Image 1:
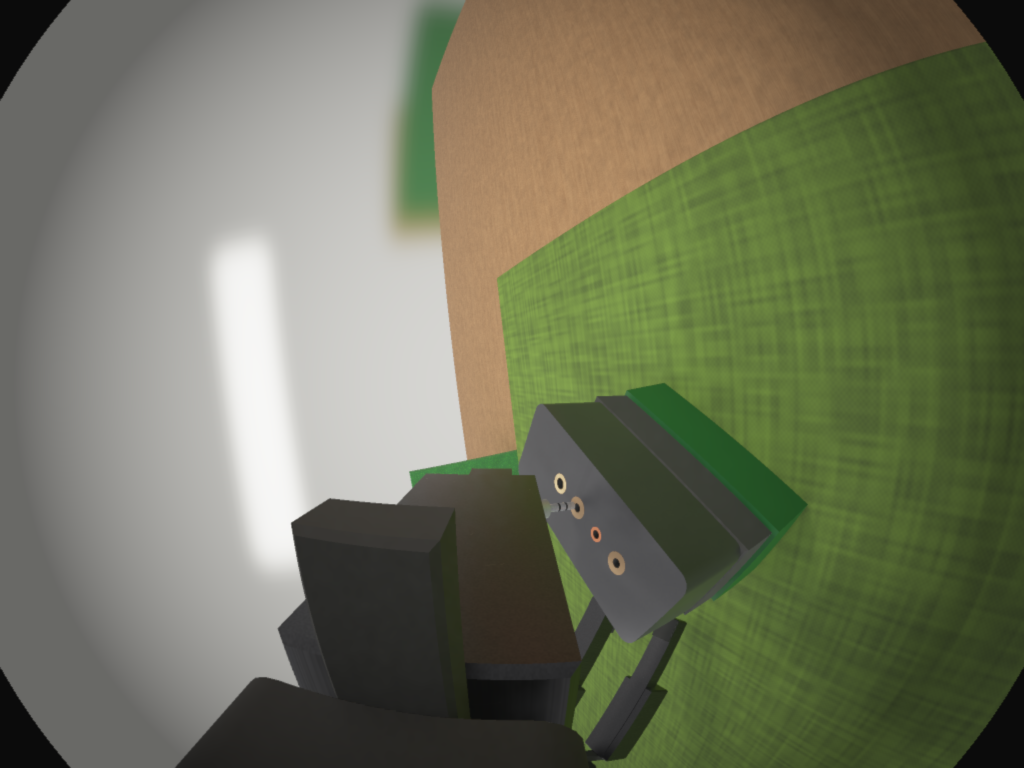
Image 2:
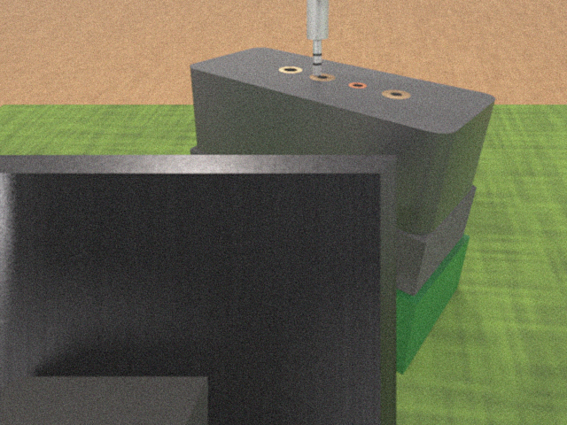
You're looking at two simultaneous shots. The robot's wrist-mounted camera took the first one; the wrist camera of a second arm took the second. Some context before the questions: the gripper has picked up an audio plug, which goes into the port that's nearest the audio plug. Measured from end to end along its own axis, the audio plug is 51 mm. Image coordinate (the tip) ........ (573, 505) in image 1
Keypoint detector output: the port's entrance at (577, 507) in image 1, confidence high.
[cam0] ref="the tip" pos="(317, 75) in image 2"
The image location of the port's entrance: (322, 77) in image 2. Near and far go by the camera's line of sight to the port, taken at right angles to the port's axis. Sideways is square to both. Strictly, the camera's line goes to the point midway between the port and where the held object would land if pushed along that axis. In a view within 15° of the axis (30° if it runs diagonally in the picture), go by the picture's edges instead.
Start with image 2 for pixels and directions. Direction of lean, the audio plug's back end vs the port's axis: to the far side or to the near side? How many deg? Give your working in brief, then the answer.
If it were straight, the audio plug would be seen about 74° from end-on
It's seen about 78° from end-on
Its back end leans 78 - 74 = 4° to the far side, so its tip points to the near side
=> 4° to the far side

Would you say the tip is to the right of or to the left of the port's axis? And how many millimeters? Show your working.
Tip at (317, 75), port at (322, 77)
Gap along the axis ≈ 0.2 mm
Pushed straight in, it lands at (317, 76)
Its miss has a component of 5.6 px left
Scale that way ≈ 2.56 px/mm
Offset = 5.6 / 2.56 = 2.2 mm
=> 2.2 mm left

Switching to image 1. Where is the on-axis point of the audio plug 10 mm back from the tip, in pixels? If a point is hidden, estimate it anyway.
(554, 507)

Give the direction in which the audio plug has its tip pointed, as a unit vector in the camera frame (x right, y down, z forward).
[0.91, 0.06, 0.40]

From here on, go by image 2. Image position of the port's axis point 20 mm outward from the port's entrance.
(326, 22)

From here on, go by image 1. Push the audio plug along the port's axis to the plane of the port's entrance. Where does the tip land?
(574, 505)

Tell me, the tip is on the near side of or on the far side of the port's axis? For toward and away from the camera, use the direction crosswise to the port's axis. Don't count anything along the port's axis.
far side

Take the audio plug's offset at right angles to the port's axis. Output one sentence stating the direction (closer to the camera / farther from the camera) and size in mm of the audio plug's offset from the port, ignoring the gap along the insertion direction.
The audio plug is 1.8 mm farther from the camera.
